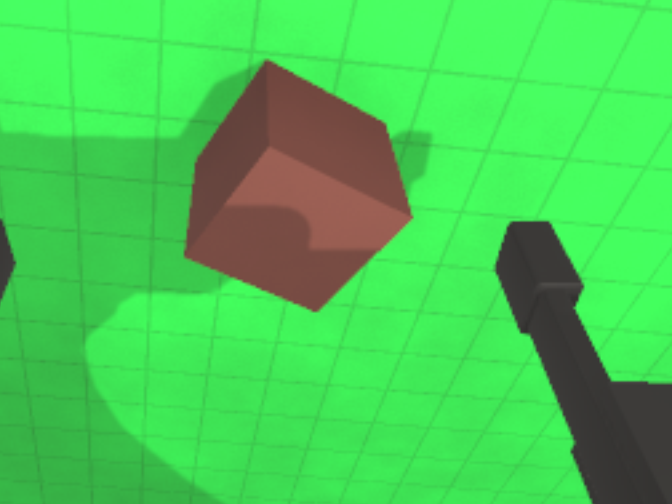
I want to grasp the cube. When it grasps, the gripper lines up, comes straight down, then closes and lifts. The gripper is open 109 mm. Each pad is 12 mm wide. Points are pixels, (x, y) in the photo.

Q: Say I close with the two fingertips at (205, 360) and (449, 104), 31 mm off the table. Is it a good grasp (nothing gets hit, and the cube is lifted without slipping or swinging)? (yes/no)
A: yes
